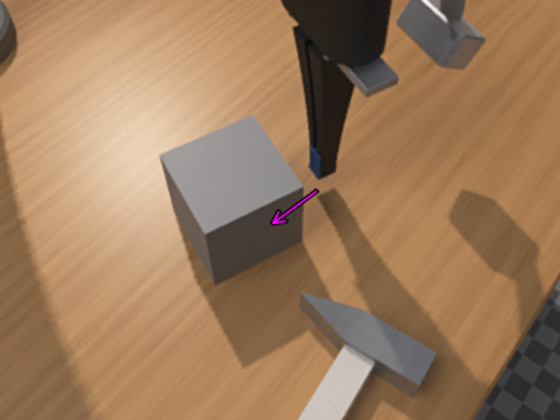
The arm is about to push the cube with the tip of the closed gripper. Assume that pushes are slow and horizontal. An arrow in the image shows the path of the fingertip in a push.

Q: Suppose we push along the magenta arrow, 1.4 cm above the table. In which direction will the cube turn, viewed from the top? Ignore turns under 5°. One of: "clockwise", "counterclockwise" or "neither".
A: clockwise

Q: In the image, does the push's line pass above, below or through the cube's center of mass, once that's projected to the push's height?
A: Below it

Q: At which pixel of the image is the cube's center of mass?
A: (234, 199)

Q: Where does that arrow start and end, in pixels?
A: From (316, 191) to (272, 223)
